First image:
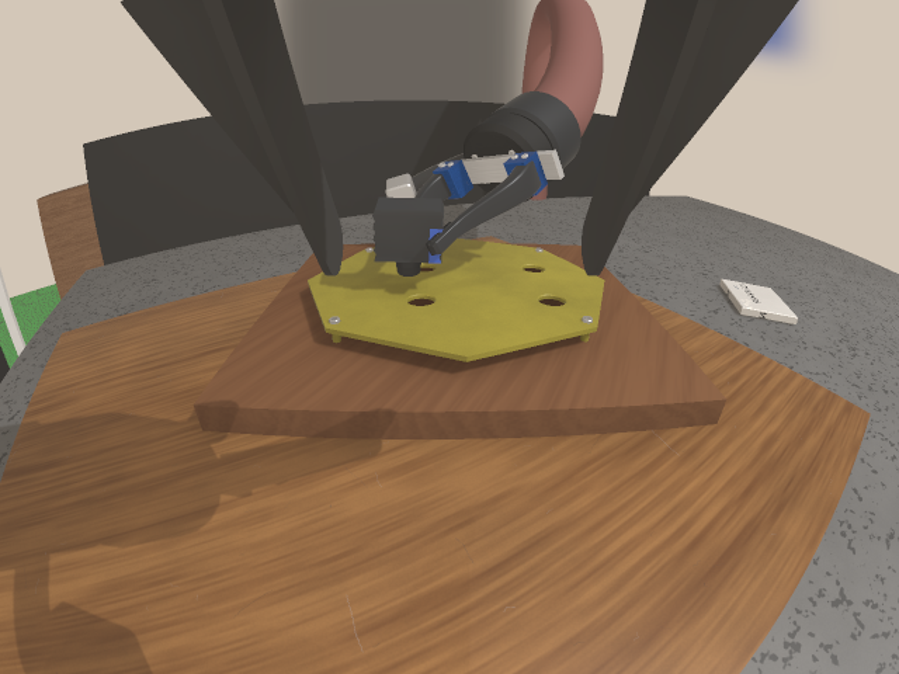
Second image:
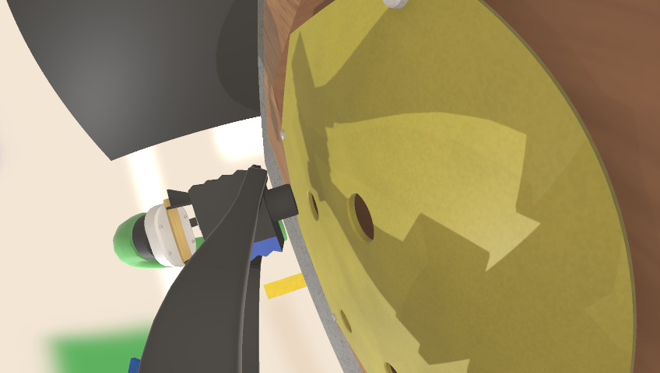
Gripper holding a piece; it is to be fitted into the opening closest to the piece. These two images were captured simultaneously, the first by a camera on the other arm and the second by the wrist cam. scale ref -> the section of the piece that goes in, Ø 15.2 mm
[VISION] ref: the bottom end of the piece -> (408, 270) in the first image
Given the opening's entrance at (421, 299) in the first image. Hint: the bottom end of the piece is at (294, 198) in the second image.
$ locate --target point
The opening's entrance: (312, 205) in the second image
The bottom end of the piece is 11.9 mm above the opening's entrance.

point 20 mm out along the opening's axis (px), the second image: (277, 215)
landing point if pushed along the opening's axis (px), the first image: (409, 288)
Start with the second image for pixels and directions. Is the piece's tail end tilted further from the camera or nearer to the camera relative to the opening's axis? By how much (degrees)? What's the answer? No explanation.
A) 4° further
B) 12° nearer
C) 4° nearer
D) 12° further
D
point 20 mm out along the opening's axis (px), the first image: (420, 267)
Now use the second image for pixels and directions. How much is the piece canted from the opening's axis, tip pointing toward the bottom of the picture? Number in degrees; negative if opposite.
-1
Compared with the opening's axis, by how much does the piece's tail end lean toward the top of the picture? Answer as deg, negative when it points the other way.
-1
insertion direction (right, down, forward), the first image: [-0.01, 0.88, 0.47]
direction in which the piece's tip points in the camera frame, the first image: [-0.05, 0.76, 0.64]
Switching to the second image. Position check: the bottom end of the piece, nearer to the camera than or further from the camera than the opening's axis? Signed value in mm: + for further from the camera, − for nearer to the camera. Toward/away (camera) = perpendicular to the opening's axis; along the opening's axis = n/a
-19.2
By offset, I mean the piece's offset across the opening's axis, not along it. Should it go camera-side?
No.
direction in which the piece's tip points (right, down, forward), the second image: [0.95, -0.29, 0.10]
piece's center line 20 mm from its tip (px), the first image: (408, 242)
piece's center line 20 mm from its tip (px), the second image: (253, 211)
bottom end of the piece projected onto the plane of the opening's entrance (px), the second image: (317, 191)
